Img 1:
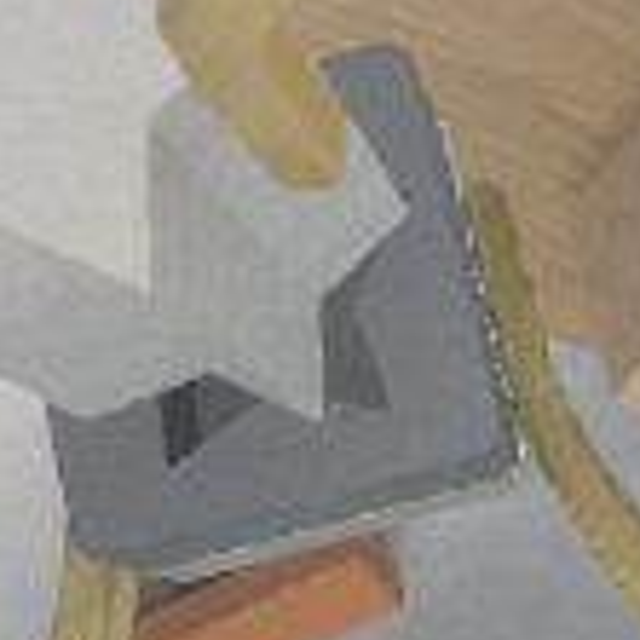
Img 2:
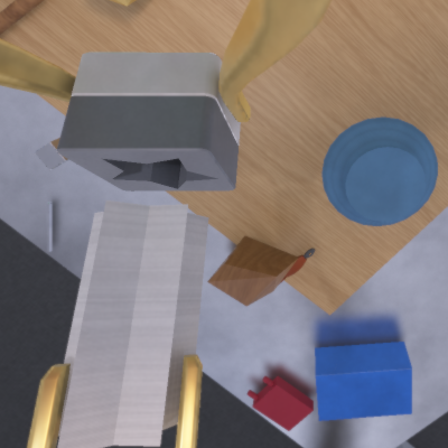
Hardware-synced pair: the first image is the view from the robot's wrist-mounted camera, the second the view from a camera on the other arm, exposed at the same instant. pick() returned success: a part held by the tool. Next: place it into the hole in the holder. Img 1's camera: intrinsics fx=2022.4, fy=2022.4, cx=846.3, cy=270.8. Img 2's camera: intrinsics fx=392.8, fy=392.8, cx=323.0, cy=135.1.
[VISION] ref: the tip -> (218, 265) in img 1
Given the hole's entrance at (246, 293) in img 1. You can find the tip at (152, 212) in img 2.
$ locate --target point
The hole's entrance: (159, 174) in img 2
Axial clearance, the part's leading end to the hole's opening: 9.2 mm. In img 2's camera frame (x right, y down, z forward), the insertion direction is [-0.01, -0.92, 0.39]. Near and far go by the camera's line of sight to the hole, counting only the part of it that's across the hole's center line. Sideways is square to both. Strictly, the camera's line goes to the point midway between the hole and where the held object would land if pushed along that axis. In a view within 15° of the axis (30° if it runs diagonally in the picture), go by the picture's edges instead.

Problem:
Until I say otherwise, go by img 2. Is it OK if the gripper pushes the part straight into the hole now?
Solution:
No. Roll the part 16 degrees counterclockwise, as seen from its rear end. Then slide it straight in.
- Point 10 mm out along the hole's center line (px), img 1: (213, 264)
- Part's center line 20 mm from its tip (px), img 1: (134, 190)
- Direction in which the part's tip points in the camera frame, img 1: [-0.05, 0.22, 0.97]
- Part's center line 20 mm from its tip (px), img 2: (138, 306)
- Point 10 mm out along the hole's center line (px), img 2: (152, 215)
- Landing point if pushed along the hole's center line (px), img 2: (158, 174)
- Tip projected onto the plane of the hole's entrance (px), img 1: (249, 292)
